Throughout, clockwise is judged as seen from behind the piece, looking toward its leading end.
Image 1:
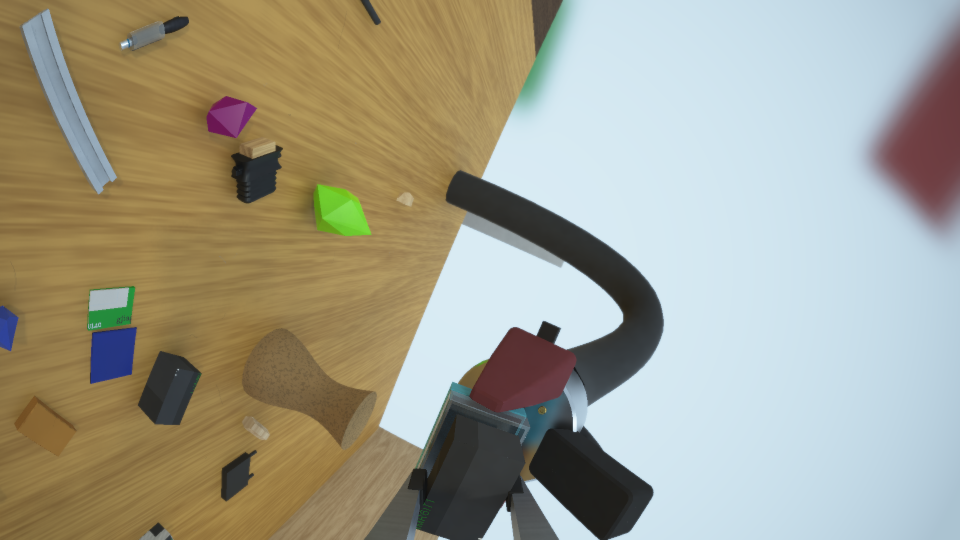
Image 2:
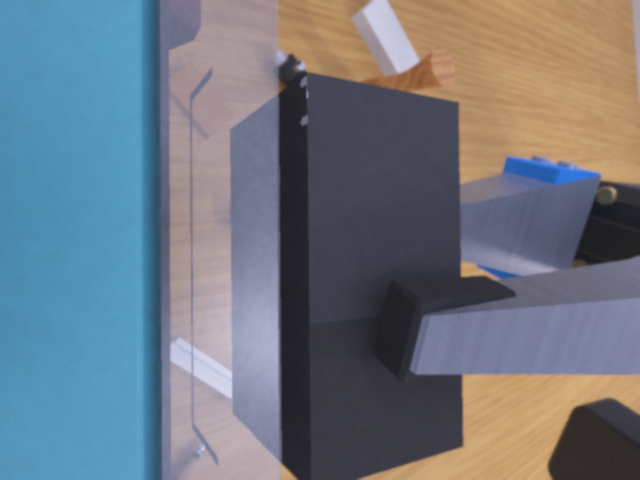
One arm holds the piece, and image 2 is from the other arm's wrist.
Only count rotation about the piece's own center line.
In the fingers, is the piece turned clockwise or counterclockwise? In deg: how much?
clockwise, 20 degrees
